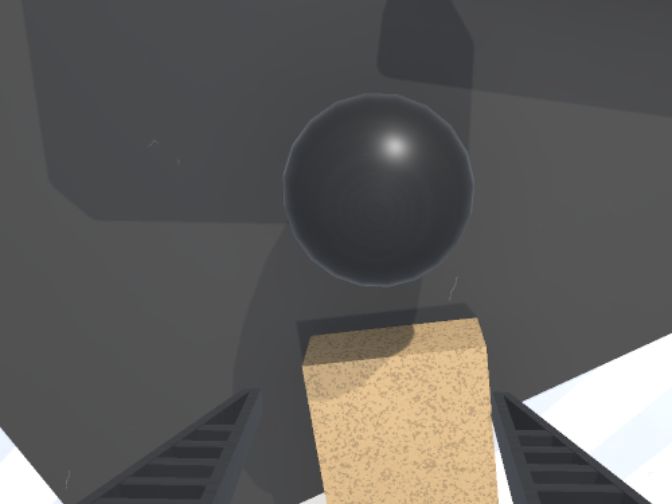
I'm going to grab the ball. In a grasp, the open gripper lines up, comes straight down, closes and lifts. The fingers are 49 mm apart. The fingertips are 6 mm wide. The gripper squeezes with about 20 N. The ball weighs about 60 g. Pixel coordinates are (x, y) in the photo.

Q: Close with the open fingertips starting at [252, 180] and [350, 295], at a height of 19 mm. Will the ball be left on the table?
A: Yes.
